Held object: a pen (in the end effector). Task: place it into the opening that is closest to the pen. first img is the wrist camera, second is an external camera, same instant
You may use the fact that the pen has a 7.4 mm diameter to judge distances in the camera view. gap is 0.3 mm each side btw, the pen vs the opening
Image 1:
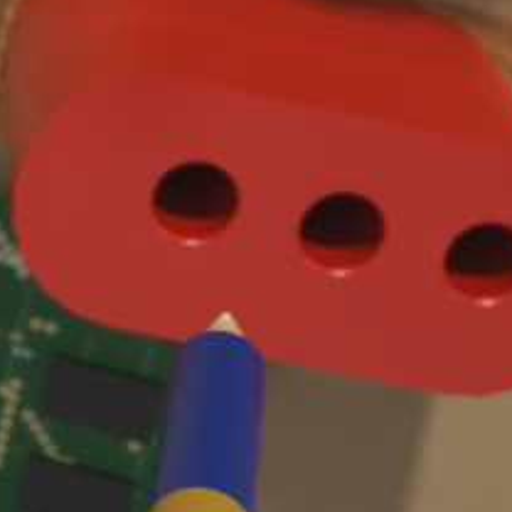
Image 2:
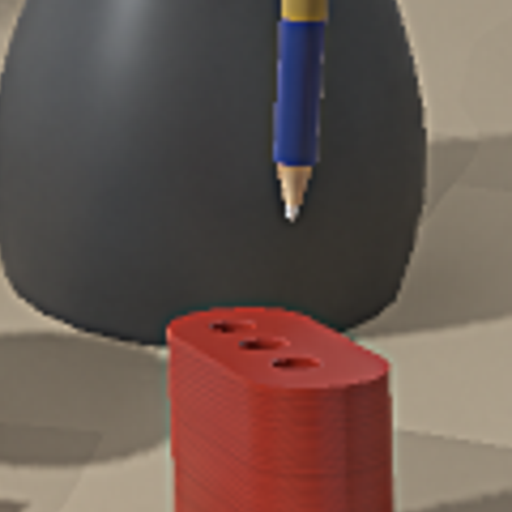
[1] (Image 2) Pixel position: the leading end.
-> [292, 219]

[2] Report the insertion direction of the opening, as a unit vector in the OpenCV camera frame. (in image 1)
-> [0.01, -0.32, 0.95]

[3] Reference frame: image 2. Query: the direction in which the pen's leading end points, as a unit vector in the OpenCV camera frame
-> [-0.04, 0.96, 0.26]

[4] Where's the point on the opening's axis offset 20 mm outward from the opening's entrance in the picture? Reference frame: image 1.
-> [219, 294]

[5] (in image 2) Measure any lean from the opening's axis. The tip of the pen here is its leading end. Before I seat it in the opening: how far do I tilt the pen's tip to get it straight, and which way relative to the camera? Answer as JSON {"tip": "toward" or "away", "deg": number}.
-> {"tip": "toward", "deg": 8}

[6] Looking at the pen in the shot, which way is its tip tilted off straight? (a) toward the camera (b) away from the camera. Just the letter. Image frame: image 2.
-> b

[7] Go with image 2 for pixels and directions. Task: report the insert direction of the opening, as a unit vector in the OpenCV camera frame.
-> [0.03, 0.99, 0.12]

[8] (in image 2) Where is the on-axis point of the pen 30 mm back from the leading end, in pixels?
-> [301, 47]

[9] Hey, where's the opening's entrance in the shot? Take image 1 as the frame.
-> [195, 203]

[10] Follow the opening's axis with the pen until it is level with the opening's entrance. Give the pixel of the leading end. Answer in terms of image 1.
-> [195, 203]

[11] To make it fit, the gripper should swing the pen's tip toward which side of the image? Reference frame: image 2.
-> Right

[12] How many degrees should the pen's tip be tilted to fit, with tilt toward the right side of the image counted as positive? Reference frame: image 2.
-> 5°

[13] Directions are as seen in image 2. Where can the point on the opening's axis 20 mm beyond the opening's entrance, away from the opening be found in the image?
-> [292, 245]

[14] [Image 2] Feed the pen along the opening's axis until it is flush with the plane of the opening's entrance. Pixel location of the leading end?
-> [296, 362]

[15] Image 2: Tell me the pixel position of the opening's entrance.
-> [296, 362]

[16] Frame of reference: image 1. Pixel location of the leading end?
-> [226, 317]

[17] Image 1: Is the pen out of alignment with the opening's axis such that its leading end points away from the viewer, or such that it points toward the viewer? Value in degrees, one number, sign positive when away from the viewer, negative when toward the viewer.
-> +4

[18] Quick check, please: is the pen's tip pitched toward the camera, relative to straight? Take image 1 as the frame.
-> No
